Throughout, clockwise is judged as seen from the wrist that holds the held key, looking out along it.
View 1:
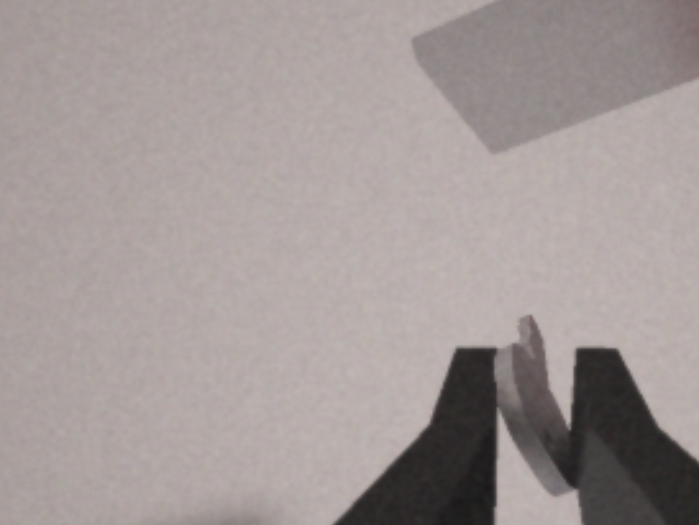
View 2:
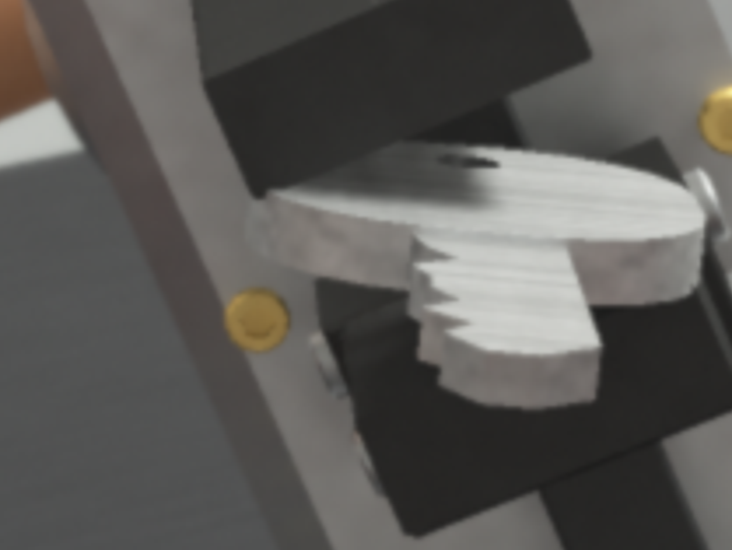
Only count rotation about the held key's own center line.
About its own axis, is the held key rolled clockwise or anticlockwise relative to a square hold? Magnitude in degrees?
29° anticlockwise
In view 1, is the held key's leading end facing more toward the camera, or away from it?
away
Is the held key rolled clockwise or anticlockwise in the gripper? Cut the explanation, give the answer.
anticlockwise
